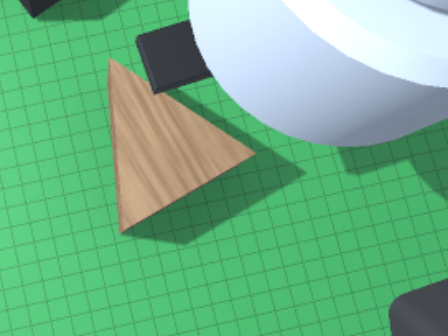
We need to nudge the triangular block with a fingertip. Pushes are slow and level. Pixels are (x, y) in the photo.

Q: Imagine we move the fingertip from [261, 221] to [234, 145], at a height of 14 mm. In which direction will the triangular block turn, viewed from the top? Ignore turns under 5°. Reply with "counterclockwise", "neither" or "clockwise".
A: counterclockwise
